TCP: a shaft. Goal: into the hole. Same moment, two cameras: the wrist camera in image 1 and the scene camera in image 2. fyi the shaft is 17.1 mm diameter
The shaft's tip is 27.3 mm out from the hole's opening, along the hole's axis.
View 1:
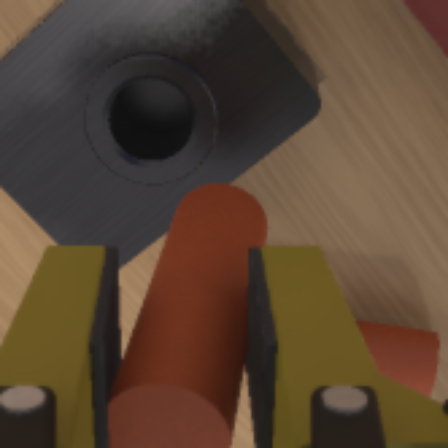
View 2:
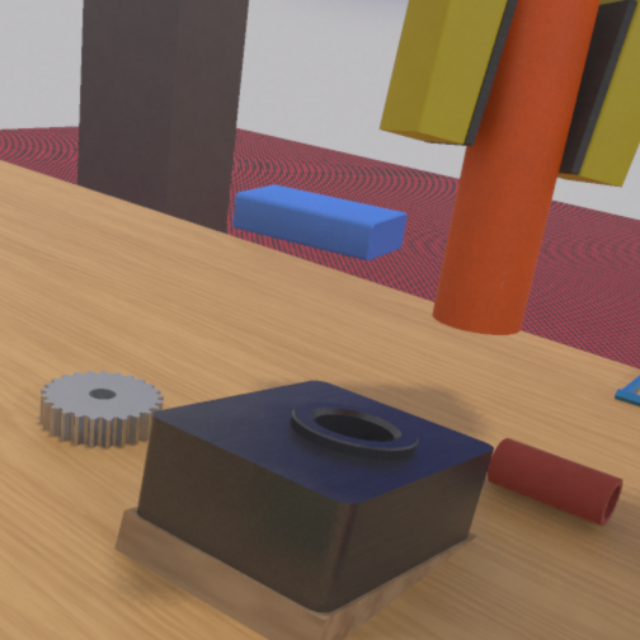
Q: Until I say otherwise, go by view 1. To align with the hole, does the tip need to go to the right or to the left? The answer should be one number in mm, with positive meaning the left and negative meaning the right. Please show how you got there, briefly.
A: Tip at [220, 226], hole at [150, 122]
Gap along the axis ≈ 27.3 mm
Pushed straight in, it lands at [225, 171]
Its miss has a component of 83.3 px to the right
Scale that way ≈ 4.89 px/mm
Offset = 83.3 / 4.89 = 17.0 mm
Answer: 17.0
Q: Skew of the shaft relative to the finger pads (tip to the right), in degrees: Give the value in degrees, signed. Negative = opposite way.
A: 9
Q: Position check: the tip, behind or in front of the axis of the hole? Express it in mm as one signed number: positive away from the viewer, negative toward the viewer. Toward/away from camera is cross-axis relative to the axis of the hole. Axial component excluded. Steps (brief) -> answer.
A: View 1: tip at [220, 226], hole at [150, 122]
View 2: tip at [475, 321], hole at [355, 423]
Let g be the gap along the axis, d the offset away from view 1's camera, and s the offset to the right in view 1
s ≈ 17.0 mm
In view 1 it looks 13.5 mm out along the axis: 0.33 g + 0.94 d - 0.13 s = 13.5
In view 2 it looks 25.0 mm out along the axis: 0.96 g - 0.29 d + 0.05 s = 25.0
Solving: g = 27.3 mm, d = 7.1 mm
Answer: 7.1
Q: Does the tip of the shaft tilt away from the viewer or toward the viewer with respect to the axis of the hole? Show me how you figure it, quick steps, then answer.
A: If it were straight, the shaft would be seen about 24° from end-on
It's seen about 28° from end-on
Its rear end leans 28 - 24 = 4° away from the viewer, so its tip points toward the viewer
Answer: Toward
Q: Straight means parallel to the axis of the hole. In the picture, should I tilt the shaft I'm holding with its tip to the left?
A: Yes
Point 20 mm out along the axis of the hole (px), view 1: [139, 157]
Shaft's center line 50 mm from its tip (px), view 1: [176, 393]
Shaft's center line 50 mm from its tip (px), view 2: [536, 49]
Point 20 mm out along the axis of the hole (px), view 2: [377, 333]
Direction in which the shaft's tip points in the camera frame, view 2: [-0.10, 0.92, 0.39]
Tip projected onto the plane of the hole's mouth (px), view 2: [440, 449]
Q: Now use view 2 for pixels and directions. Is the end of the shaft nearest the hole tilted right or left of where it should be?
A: right
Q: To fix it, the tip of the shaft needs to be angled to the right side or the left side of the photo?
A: It needs to be angled to the left side.
